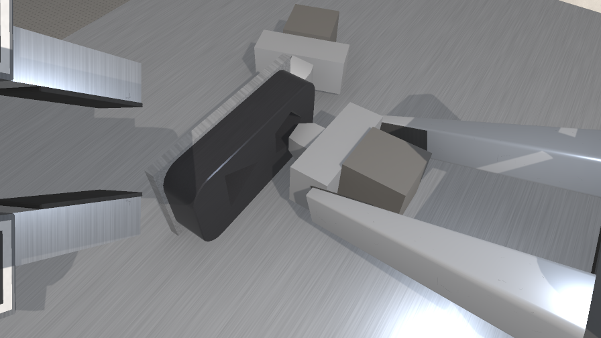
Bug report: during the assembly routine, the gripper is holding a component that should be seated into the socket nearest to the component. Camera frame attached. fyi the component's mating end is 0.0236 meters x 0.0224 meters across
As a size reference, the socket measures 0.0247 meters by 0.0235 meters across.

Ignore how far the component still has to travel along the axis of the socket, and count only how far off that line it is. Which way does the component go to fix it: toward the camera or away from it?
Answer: Toward the camera, 7.9 mm.
